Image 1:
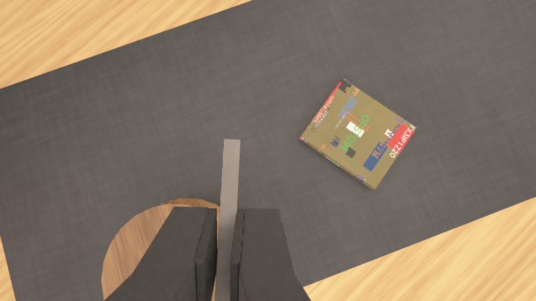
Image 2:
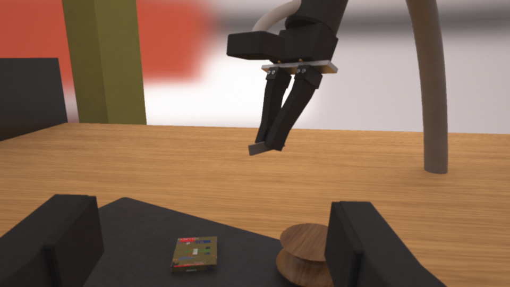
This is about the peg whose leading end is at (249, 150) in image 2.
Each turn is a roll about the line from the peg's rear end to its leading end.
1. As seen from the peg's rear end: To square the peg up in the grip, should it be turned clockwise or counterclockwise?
Counterclockwise
